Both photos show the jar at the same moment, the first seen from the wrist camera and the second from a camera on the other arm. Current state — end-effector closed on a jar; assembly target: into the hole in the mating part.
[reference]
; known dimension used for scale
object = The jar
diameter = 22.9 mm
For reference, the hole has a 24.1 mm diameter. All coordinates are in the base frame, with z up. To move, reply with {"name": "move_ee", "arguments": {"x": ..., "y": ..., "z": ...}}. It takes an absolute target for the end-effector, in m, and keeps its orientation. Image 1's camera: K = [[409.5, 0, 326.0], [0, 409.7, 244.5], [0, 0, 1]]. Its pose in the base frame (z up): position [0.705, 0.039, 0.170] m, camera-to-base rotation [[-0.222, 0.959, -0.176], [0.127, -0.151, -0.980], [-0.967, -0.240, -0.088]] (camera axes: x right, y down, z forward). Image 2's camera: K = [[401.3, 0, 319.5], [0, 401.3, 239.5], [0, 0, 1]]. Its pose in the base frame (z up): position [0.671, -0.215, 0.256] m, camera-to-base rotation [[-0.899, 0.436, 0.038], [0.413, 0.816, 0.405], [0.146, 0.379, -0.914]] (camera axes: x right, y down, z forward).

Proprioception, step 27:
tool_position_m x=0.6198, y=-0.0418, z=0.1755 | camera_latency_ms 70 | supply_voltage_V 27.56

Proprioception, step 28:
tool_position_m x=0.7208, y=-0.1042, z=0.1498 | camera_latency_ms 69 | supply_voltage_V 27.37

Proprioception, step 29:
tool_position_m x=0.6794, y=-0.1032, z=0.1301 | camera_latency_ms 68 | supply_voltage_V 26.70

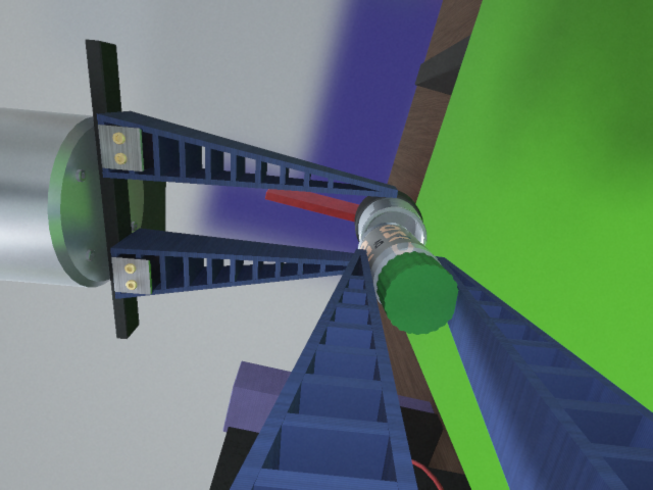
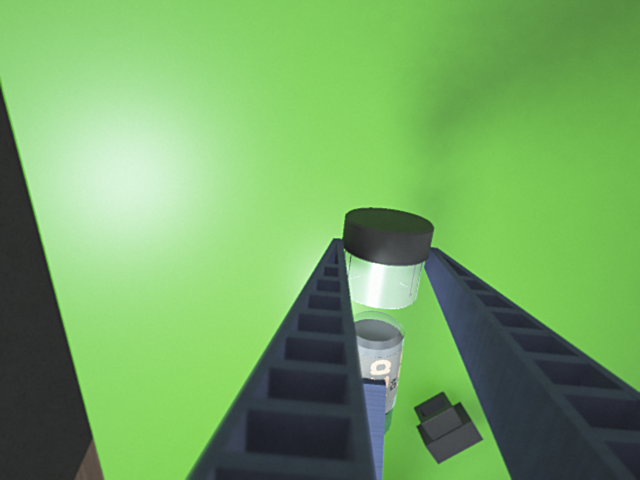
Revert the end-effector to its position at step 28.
{"name": "move_ee", "arguments": {"x": 0.7208, "y": -0.1042, "z": 0.1498}}
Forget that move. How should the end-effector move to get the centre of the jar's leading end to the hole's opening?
{"name": "move_ee", "arguments": {"x": 0.6725, "y": -0.1133, "z": 0.1252}}
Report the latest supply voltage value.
26.70 V
